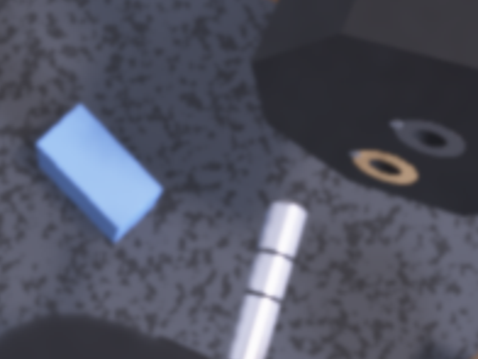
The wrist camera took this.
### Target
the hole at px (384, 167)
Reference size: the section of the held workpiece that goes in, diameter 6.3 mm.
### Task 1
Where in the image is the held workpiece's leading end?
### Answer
(289, 204)
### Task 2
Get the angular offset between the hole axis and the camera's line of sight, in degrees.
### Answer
68.6°
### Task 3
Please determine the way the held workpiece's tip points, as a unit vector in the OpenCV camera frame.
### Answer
[0.29, -0.95, 0.09]
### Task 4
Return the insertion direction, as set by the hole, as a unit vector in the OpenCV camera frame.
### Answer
[0.40, -0.91, 0.10]
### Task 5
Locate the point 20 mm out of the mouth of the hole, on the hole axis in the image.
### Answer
(345, 261)
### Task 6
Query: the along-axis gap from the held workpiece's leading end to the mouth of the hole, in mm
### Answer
18.1 mm
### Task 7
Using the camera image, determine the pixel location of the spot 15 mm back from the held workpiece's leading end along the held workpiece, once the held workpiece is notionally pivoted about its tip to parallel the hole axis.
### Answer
(256, 283)
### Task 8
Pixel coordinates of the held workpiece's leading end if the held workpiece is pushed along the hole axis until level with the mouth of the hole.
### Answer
(329, 112)
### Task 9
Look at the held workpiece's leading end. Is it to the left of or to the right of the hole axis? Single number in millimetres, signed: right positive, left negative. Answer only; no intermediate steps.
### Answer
-13.2
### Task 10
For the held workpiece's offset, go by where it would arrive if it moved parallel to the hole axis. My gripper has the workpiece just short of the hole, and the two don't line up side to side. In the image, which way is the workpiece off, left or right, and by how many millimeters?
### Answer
Left, 13.2 mm
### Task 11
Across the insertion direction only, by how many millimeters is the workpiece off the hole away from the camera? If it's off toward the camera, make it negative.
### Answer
-14.7 mm
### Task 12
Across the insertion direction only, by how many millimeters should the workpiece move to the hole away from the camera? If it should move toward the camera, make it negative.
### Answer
+14.7 mm
